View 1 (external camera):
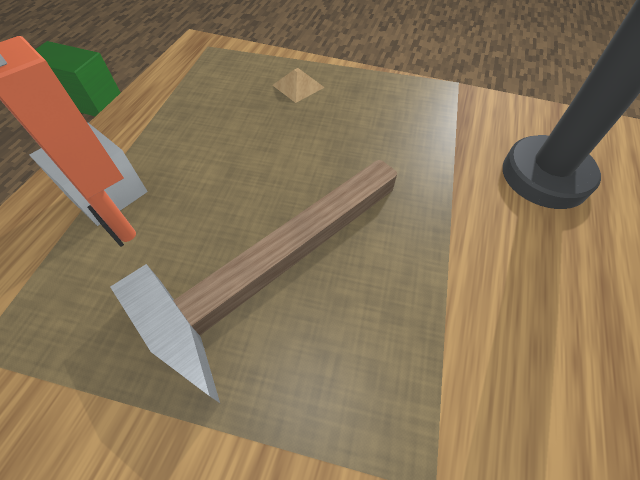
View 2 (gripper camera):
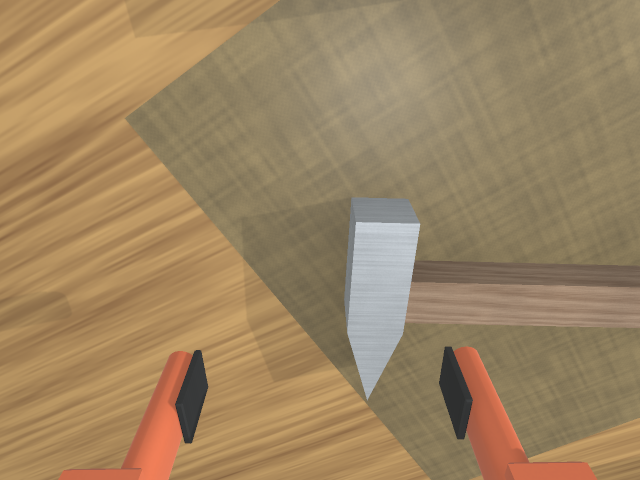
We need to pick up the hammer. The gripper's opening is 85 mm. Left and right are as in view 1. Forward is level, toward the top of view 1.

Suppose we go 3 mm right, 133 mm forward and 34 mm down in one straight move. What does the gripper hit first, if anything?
Nothing
